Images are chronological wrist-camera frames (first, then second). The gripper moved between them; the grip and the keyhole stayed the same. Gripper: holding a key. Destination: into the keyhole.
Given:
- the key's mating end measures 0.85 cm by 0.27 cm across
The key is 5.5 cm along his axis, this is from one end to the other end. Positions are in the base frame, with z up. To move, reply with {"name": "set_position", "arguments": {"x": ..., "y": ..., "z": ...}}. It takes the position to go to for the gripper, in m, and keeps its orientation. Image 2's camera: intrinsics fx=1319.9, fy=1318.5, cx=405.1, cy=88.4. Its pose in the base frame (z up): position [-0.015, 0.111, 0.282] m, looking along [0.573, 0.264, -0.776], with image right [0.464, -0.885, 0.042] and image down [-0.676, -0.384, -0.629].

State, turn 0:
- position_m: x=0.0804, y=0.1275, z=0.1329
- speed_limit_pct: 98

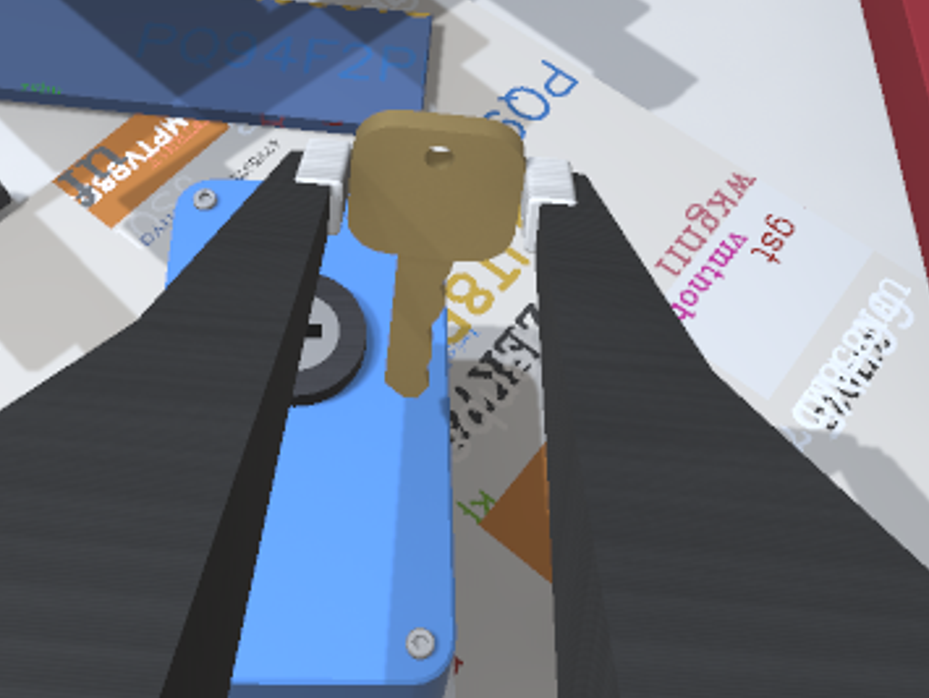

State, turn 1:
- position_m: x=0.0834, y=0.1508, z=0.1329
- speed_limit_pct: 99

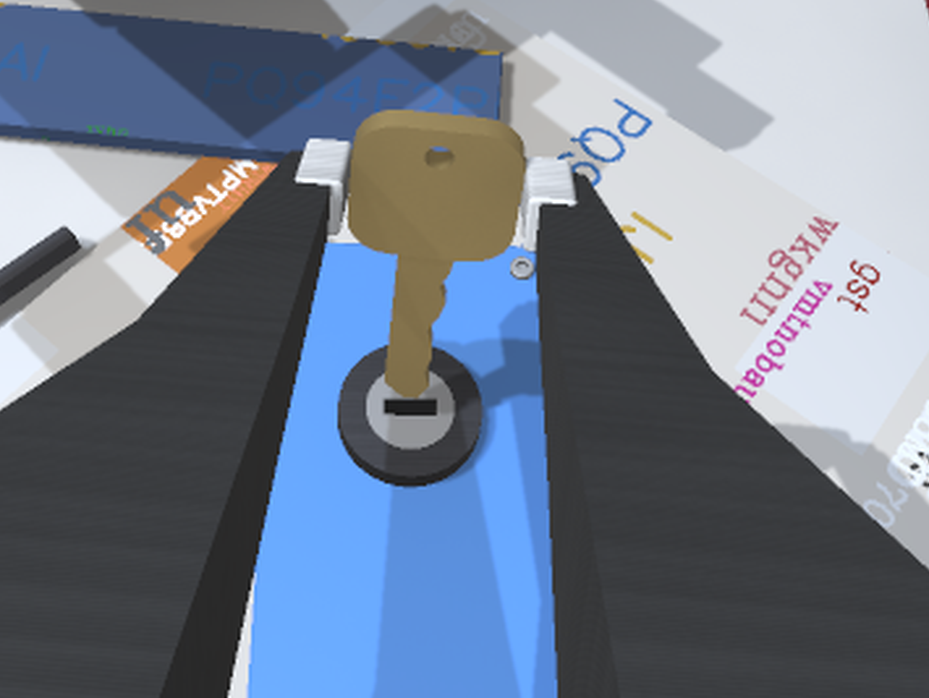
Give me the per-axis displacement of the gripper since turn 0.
x=0.0030, y=0.0233, z=0.0000
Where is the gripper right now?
x=0.0834, y=0.1508, z=0.1329
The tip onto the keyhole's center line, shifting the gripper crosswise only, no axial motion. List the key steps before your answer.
Now at x=0.0834, y=0.1508, z=0.1329
Move by x=0.0010, y=0.0001, z=0.0000
x: 0.0834 + 0.0010 = 0.0844
y: 0.1508 + 0.0001 = 0.1509
z: 0.1329 + 0.0000 = 0.1329
Answer: {"name": "set_position", "arguments": {"x": 0.0844, "y": 0.1509, "z": 0.1329}}
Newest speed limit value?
99%
